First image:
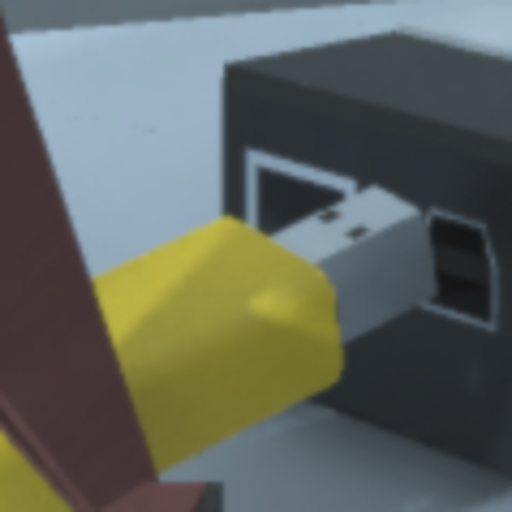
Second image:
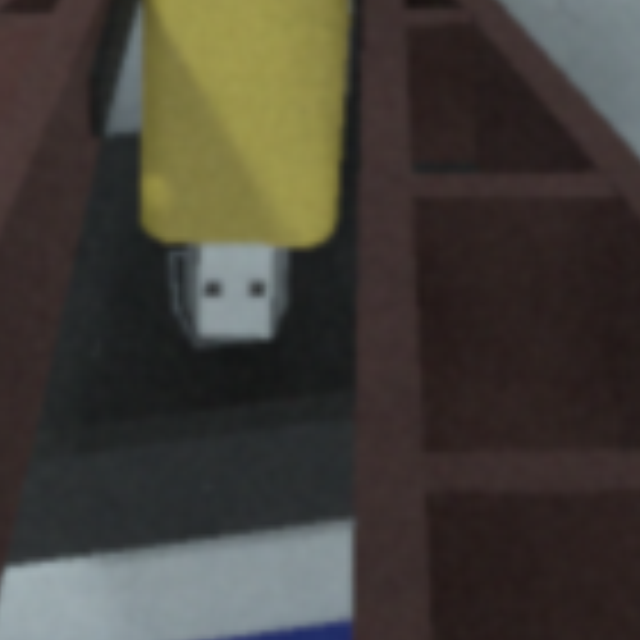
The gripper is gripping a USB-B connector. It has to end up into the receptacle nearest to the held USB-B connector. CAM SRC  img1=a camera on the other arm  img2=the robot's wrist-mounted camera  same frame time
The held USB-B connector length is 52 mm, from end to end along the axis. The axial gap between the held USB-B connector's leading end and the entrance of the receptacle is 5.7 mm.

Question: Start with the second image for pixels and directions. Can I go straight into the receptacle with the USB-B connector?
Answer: No. Tilt the USB-B connector's rear end 3 deg left and 13 deg toward the camera, pivoting on its tip. Roll it 9 deg counterclockwise, as seen from its rear end. Shift the USB-B connector 4 mm away from the camera. Then push it straight in.
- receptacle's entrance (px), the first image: (457, 267)
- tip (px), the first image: (403, 236)
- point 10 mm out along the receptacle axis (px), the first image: (364, 292)
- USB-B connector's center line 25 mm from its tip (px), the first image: (144, 365)
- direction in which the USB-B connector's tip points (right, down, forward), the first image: [0.73, -0.31, 0.61]
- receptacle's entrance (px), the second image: (229, 293)
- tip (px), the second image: (235, 300)
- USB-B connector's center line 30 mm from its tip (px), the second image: (245, 25)
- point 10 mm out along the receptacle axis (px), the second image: (227, 233)
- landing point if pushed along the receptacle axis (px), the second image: (236, 334)
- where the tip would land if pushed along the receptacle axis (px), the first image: (456, 223)
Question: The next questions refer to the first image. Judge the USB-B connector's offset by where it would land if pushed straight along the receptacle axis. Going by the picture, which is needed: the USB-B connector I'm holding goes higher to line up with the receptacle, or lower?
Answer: lower
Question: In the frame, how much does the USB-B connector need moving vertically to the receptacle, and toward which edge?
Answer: 3 mm, toward the bottom edge
